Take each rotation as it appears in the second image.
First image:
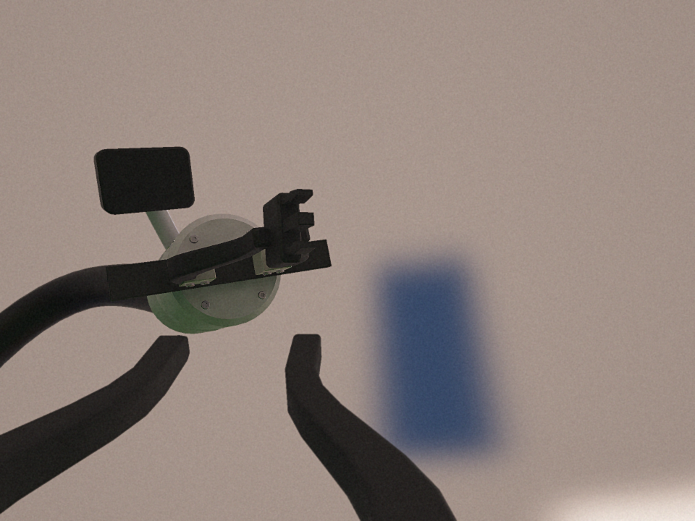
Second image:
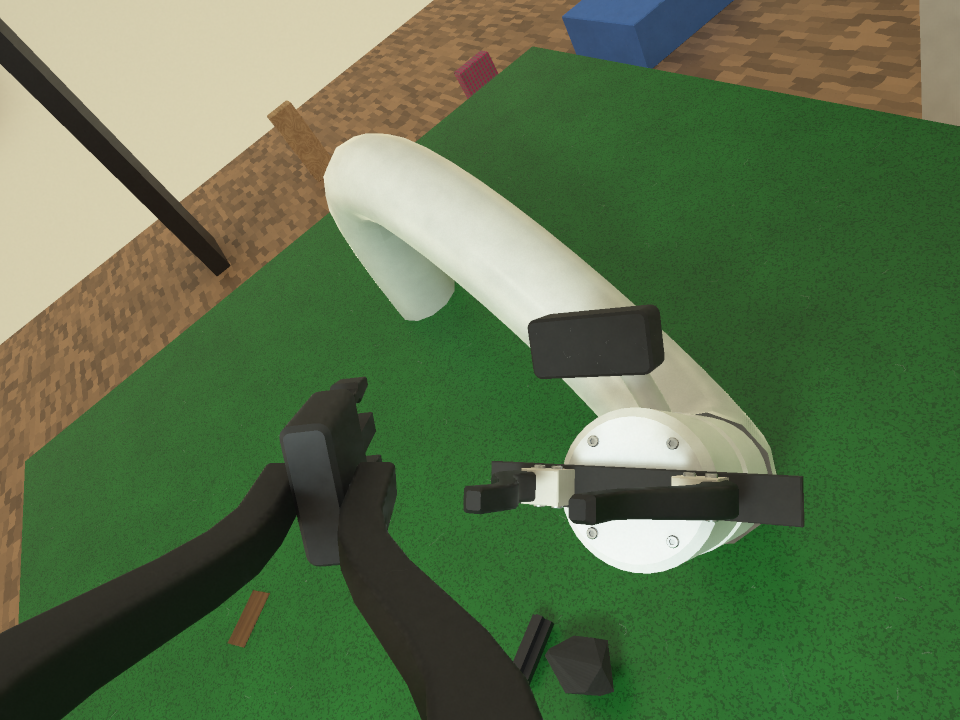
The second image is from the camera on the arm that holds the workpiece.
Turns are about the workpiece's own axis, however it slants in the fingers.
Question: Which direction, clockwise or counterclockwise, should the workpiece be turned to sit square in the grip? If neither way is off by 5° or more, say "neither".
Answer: clockwise
